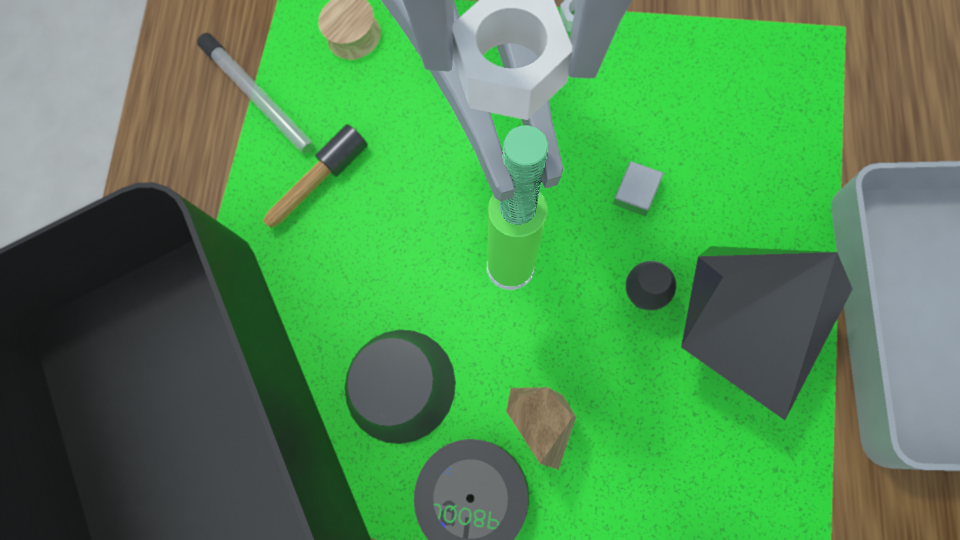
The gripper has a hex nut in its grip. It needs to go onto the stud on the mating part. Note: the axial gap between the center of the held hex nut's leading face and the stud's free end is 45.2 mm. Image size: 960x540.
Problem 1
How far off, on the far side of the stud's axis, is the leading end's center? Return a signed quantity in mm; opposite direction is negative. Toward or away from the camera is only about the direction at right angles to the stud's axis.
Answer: -8.7
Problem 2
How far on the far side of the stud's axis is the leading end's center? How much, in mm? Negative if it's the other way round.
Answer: -8.7
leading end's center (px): [509, 71]
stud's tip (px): [526, 144]
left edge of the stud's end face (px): [504, 142]
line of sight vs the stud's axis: 27.7°
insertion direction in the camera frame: [0.01, 0.29, 0.96]
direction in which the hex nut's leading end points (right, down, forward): [0.01, 0.30, 0.95]
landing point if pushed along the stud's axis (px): [503, 173]
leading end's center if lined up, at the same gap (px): [540, 35]
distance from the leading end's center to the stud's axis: 10.1 mm
